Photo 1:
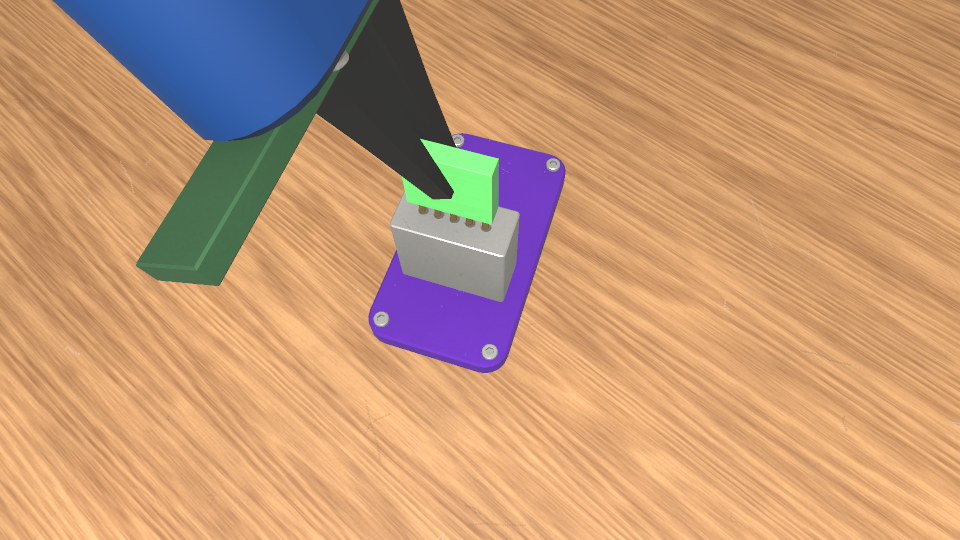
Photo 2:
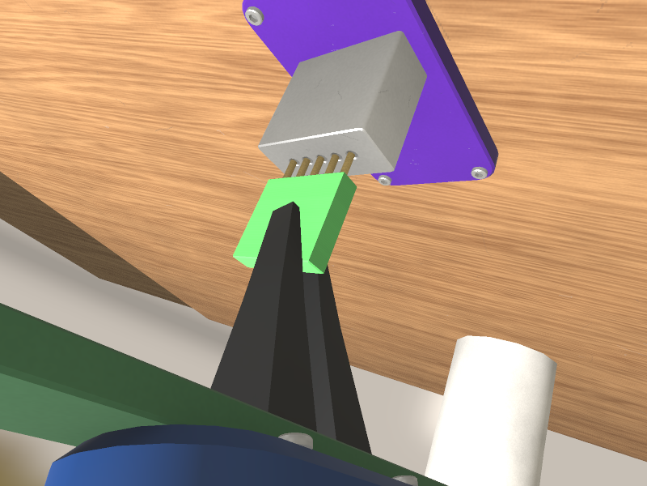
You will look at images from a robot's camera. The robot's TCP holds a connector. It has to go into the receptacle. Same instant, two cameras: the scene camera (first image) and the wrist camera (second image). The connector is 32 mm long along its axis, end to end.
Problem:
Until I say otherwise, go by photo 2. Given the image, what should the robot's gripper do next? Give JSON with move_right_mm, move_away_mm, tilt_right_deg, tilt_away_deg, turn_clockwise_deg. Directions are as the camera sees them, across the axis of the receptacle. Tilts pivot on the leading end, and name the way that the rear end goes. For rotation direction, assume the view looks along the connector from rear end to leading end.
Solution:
{"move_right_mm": 0.2, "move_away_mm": 0.3, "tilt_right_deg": 0, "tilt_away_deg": 0, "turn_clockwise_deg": 0}
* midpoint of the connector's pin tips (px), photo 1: (453, 219)
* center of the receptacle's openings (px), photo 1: (454, 218)
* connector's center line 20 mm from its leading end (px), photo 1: (450, 181)
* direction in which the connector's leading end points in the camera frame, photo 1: [0.02, 0.46, 0.89]
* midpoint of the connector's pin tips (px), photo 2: (321, 158)
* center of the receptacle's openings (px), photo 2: (321, 158)
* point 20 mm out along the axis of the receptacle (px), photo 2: (294, 222)
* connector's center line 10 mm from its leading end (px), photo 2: (307, 189)
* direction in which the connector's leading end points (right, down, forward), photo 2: [0.34, -0.87, 0.37]
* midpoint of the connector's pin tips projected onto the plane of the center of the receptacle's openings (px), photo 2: (321, 157)
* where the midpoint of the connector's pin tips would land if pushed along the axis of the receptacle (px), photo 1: (453, 219)
